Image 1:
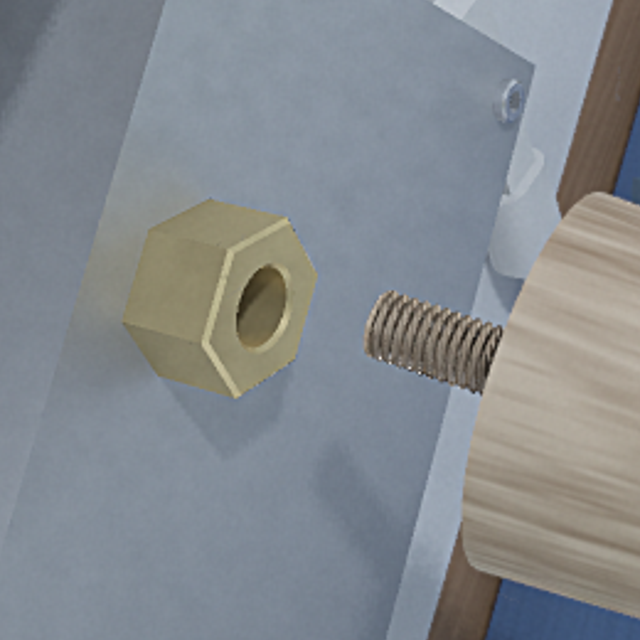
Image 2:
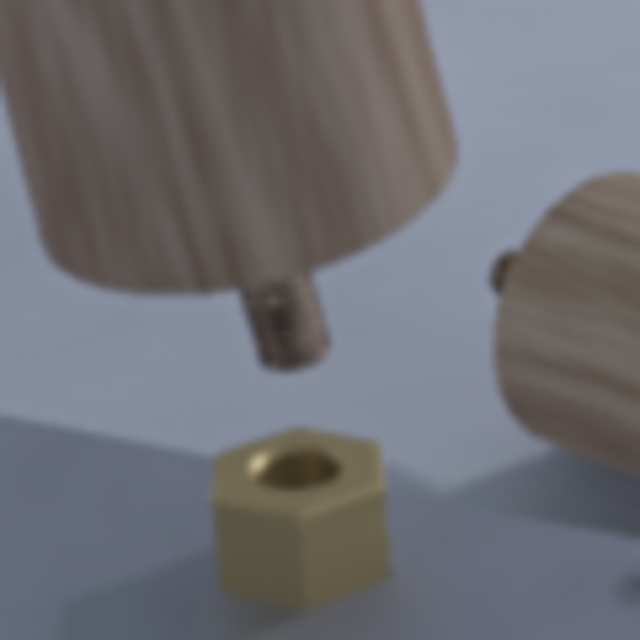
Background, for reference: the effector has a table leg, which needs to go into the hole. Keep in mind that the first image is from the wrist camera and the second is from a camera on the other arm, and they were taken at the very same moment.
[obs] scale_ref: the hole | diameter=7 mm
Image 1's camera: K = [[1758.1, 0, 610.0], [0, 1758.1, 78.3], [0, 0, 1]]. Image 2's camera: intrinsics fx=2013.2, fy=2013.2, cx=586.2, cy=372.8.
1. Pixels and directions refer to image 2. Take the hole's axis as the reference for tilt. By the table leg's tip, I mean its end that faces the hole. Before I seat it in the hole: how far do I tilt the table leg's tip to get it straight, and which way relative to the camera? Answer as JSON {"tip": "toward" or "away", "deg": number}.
{"tip": "toward", "deg": 7}
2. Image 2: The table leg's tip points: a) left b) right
b
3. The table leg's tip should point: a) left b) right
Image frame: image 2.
a
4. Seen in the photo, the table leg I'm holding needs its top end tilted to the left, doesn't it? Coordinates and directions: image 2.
No
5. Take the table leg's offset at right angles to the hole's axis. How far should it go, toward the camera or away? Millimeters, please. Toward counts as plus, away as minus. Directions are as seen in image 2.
-1.3 mm
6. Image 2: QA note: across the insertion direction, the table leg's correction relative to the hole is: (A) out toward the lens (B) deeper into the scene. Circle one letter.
B
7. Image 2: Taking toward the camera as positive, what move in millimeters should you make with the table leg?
-1.3 mm
